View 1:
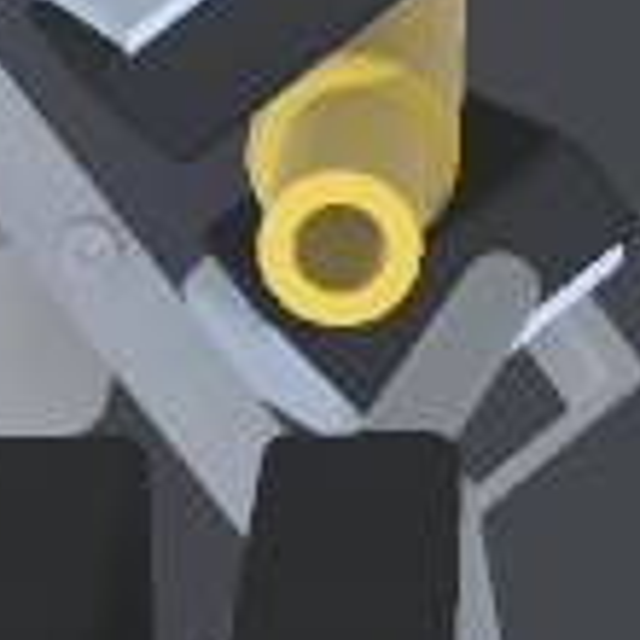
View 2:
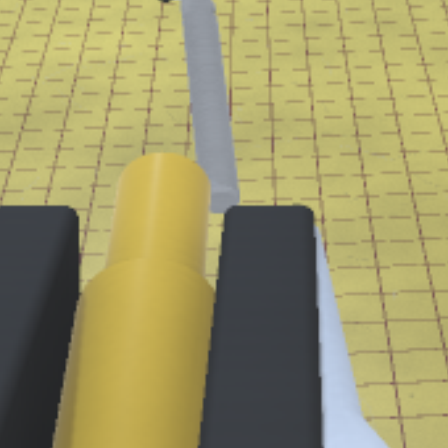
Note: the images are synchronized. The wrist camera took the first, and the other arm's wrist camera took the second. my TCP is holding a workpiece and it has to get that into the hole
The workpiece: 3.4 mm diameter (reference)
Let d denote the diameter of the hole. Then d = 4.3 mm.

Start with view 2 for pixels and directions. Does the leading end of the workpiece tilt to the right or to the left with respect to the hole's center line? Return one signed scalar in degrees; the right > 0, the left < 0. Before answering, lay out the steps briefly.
Leading end at (220, 202)
20 mm back along its center line: (202, 43)
If it were straight, that would be at (228, 72)
The difference has a component of 29.0 px to the left
At about 10.66 px/mm, that's 29.0 / 10.66 = 2.7 mm
Its rear end leans asin(2.7 / 20) = 8° that way, so its leading end points to the right
Answer: +8
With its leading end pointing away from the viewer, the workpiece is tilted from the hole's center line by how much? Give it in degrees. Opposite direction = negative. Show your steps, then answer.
Leading end at (220, 202)
20 mm back along its center line: (202, 43)
If it were straight, that would be at (228, 72)
The difference has a component of 29.6 px toward the viewer
At about 9.0 px/mm, that's 29.6 / 9.0 = 3.3 mm
Its rear end leans asin(3.3 / 20) = 9° that way, so its leading end points away from the viewer
Answer: +9
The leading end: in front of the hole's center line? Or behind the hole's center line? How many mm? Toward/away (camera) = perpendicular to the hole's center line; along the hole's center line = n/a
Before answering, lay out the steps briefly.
View 2: leading end at (220, 202), hole at (164, 190)
View 1: leading end at (503, 287), hole at (339, 248)
Let g be the gap along the axis, d the offset away from view 2's camera, and s the offset to the right in view 2
s ≈ 4.6 mm
In view 2 it looks -0.6 mm out along the axis: 0.6 g - 0.8 d + 0.02 s = -0.6
In view 1 it looks 7.3 mm across the axis (right is positive): 0.65 d + 0.76 s = 7.3
Solving: g = 6.6 mm, d = 5.9 mm
Answer: 5.9 mm behind
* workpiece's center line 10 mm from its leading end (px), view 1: (451, 367)
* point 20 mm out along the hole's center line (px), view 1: (316, 406)
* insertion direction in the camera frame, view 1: [-0.03, -0.21, 0.98]
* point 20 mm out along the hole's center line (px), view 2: (179, 53)
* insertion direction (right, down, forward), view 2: [0.02, 0.48, -0.88]
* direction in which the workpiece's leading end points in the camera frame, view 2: [0.14, 0.62, -0.77]
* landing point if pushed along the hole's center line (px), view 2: (217, 252)
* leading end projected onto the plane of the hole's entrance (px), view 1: (503, 241)
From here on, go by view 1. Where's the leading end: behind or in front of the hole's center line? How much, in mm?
0.9 mm in front
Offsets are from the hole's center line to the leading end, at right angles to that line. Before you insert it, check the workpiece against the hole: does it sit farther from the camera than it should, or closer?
Closer
